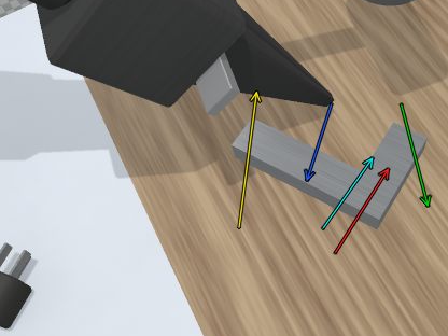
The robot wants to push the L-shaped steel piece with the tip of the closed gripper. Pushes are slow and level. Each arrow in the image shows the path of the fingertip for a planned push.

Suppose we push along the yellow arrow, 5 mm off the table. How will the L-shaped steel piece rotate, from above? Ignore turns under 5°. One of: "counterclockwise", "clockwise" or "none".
clockwise
